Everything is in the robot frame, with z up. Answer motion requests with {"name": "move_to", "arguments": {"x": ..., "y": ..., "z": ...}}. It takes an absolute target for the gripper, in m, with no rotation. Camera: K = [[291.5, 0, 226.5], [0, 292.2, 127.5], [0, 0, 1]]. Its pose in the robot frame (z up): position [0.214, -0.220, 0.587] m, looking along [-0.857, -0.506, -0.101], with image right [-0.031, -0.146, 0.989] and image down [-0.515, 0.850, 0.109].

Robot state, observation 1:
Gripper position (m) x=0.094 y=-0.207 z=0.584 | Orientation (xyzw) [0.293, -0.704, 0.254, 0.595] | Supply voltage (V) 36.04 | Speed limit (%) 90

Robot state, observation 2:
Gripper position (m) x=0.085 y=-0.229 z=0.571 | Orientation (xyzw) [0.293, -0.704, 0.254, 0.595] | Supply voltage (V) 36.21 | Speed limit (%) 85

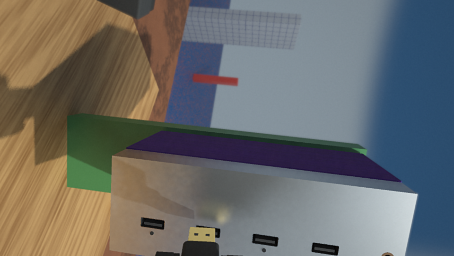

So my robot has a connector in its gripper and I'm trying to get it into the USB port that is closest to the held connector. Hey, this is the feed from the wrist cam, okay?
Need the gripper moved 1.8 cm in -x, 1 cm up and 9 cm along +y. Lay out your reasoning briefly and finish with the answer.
Now at x=0.085 y=-0.229 z=0.571
Move by x=-0.018 y=0.090 z=0.010
x: 0.085 - 0.018 = 0.067
y: -0.229 + 0.090 = -0.139
z: 0.571 + 0.010 = 0.581
Final answer: {"name": "move_to", "arguments": {"x": 0.067, "y": -0.139, "z": 0.581}}
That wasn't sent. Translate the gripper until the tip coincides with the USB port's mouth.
{"name": "move_to", "arguments": {"x": 0.077, "y": -0.231, "z": 0.573}}
